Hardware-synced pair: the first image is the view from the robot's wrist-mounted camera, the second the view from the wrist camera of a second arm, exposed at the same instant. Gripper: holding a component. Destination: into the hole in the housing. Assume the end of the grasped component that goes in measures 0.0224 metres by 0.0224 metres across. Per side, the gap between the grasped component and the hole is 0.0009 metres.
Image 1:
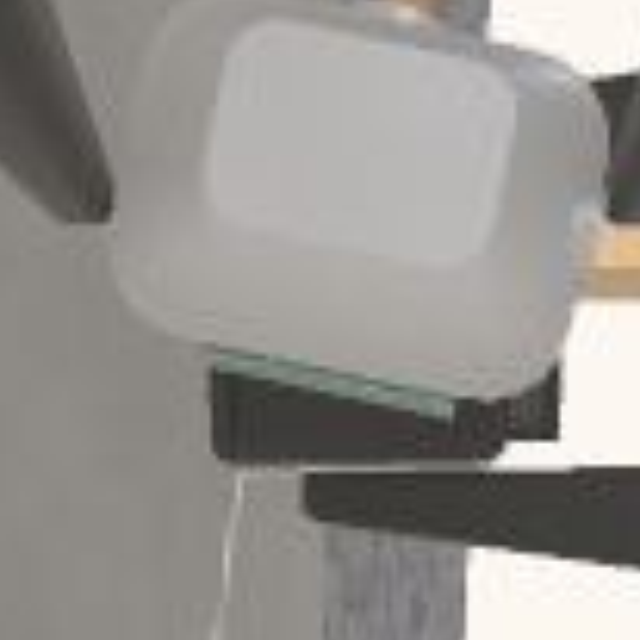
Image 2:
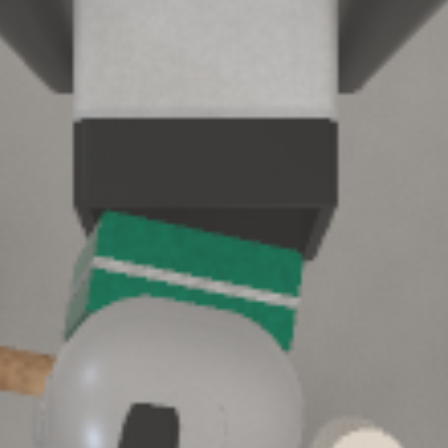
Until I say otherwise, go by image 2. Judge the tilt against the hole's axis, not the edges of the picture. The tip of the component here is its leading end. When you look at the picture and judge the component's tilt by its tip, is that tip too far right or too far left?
The tip is too far right.
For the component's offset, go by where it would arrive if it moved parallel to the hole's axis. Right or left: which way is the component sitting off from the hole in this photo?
left
